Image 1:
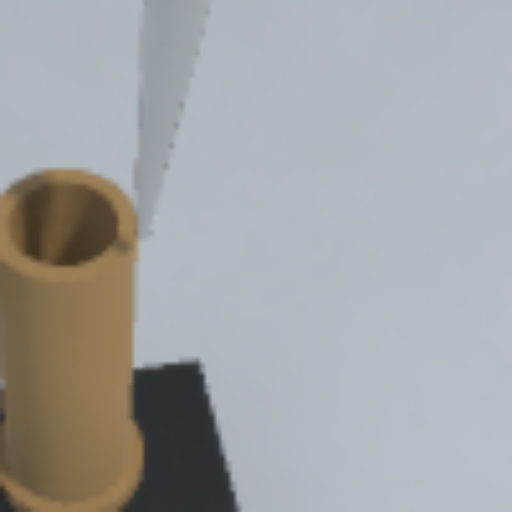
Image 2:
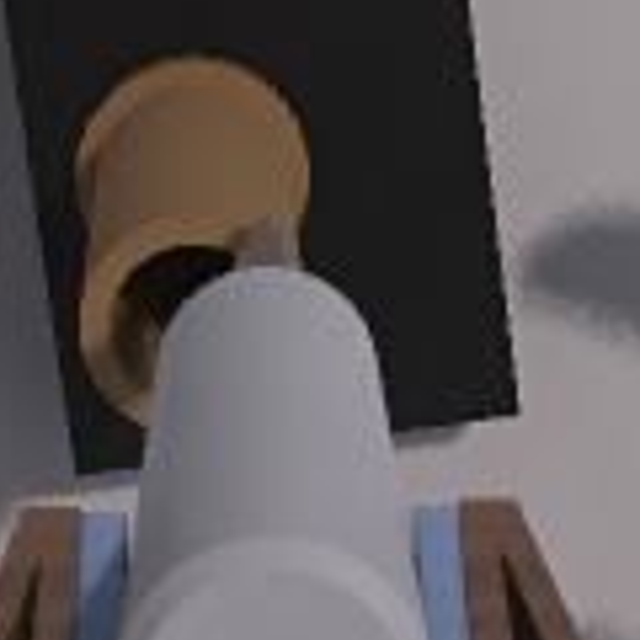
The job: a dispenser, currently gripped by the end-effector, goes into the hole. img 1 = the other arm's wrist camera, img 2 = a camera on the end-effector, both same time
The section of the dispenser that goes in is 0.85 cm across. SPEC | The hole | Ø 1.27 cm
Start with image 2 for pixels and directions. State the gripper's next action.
Tilt the dispenser's back end 4° away from the camera, pivoting on its tip. Shift the dispenser 6 mm left and 8 mm away from the camera. Then push it straight in.
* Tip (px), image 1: (141, 235)
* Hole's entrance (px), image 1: (63, 223)
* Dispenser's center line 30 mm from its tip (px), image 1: (173, 20)
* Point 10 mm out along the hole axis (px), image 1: (62, 162)
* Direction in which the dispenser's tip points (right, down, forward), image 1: [-0.08, 0.58, 0.81]
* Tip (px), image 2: (264, 226)
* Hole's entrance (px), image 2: (193, 326)
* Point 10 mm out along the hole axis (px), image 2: (193, 365)
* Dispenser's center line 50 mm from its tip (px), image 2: (267, 383)
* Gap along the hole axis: 4 mm
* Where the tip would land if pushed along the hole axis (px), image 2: (263, 214)
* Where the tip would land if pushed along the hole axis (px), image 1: (141, 256)
